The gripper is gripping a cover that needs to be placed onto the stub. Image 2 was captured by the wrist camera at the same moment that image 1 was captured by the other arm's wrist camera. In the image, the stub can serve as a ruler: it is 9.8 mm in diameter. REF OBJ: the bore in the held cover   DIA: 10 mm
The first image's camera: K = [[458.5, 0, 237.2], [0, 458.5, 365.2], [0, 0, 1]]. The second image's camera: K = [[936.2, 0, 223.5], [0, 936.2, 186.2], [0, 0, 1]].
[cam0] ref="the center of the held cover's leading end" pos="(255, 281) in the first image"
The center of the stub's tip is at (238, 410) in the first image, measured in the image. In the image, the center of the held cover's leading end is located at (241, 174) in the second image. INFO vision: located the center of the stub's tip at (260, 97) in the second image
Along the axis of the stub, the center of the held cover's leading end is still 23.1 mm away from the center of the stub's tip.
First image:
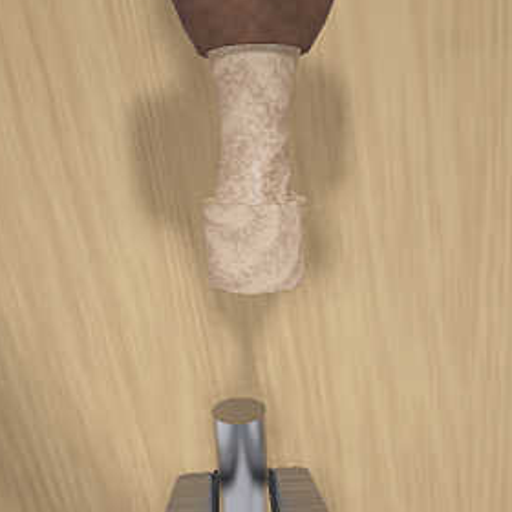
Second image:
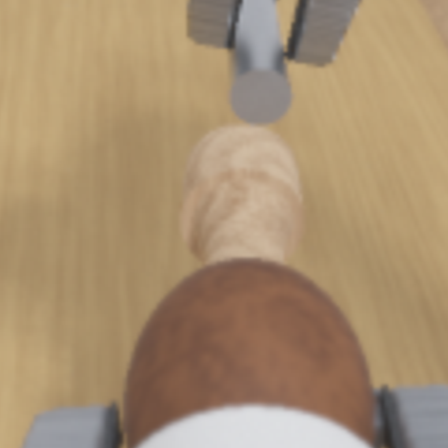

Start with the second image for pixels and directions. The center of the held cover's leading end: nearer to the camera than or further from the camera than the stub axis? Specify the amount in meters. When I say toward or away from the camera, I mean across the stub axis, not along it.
Nearer, 0.0005 m

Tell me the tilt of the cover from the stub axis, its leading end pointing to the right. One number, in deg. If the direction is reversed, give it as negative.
1.0

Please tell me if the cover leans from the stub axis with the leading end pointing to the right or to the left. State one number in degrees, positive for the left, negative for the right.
-1.0

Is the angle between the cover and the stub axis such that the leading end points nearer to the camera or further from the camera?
Further

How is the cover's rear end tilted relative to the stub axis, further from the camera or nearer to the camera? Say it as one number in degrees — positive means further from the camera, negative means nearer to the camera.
-2.7

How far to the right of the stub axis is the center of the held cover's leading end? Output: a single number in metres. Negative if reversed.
-0.0039

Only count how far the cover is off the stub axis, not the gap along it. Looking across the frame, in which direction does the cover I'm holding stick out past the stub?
To the left.
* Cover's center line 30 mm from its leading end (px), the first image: (253, 58)
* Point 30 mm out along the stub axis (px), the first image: (228, 238)
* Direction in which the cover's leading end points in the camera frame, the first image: [0.02, 0.90, 0.44]
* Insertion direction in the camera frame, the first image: [0.05, 0.91, 0.40]
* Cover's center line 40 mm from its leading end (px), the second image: (247, 374)
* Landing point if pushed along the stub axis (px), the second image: (235, 96)
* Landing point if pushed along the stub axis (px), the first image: (260, 407)

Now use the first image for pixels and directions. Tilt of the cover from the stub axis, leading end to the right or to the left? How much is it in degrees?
Left, 1.8 degrees

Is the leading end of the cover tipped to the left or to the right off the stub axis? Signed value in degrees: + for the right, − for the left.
-1.8
